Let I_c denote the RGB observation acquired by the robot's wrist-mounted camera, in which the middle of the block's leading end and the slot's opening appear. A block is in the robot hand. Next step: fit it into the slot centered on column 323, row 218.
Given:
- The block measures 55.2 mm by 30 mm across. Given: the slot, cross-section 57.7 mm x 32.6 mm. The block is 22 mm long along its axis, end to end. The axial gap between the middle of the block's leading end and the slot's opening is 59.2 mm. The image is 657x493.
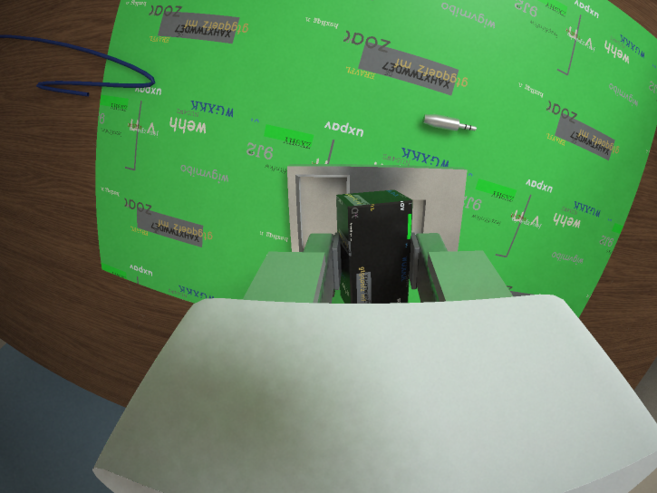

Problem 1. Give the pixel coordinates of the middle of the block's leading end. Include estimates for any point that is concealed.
(366, 244)
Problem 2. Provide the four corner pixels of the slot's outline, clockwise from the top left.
(298, 177), (346, 177), (346, 256), (302, 255)
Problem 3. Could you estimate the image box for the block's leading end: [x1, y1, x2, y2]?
[337, 190, 392, 293]
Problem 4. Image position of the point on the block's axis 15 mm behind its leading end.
(376, 255)
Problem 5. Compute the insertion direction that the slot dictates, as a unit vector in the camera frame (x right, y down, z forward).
[-0.08, -0.32, 0.95]
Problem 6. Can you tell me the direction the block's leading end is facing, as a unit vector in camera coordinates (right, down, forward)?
[-0.37, -0.28, 0.89]
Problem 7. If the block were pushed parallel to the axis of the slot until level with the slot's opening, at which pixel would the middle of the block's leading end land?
(363, 208)
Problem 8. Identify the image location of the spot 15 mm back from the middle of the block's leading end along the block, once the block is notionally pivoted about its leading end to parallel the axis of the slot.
(366, 257)
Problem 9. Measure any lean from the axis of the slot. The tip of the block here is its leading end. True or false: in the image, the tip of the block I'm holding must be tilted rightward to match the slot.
True
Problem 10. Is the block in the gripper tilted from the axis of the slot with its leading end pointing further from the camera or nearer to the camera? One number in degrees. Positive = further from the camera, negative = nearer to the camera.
4
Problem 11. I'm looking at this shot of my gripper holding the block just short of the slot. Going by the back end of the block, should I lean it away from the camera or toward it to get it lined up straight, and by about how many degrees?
Away from the camera, 4°
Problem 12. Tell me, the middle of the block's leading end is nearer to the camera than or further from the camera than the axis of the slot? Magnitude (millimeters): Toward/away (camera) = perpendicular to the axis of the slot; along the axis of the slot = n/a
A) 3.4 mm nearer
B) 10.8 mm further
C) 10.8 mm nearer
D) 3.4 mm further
C
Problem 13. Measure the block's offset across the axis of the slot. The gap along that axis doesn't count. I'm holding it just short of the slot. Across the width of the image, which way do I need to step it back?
To the left.
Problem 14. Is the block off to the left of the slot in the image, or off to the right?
It's off to the right.
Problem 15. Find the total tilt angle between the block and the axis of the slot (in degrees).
17
